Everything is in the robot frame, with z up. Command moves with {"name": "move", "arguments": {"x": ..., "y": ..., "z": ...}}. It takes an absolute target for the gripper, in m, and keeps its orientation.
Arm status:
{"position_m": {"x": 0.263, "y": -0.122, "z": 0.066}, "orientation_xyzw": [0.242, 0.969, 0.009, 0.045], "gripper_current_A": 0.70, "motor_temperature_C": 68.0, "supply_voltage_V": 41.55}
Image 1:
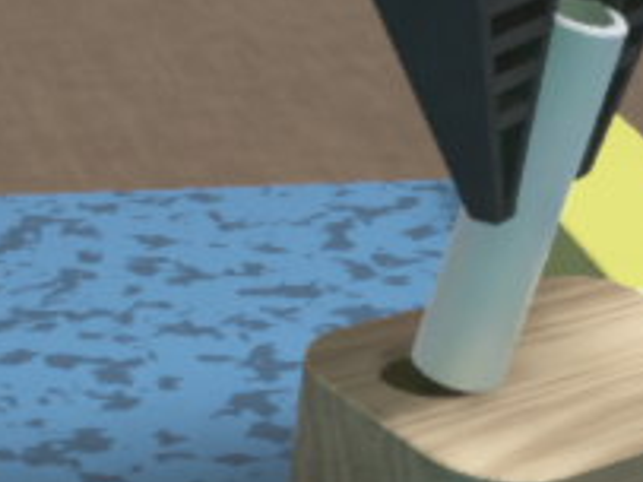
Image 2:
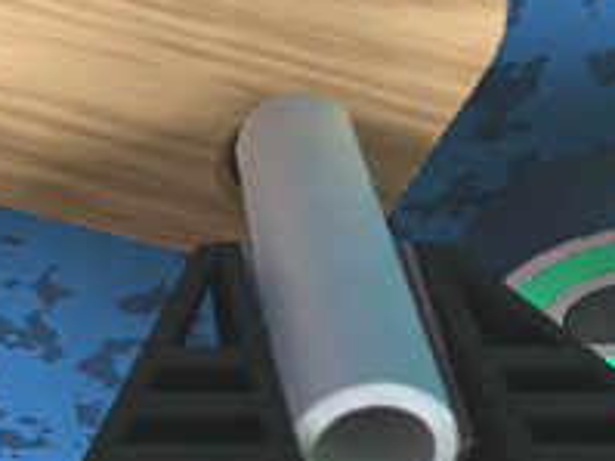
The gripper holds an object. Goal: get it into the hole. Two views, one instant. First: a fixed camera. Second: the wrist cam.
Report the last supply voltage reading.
41.55 V
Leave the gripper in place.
{"name": "move", "arguments": {"x": 0.263, "y": -0.122, "z": 0.066}}
